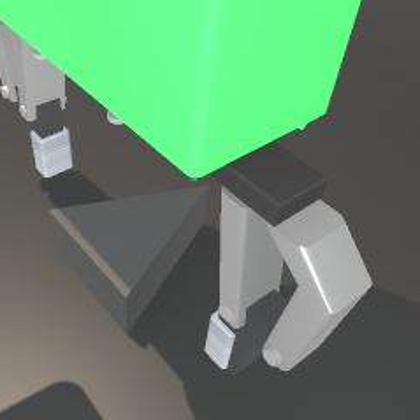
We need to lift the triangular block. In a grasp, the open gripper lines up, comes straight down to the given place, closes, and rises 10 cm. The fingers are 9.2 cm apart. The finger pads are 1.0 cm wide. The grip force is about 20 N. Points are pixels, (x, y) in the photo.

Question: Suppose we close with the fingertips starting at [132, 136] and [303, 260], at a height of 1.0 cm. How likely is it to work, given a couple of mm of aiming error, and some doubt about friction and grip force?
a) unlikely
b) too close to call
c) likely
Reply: b
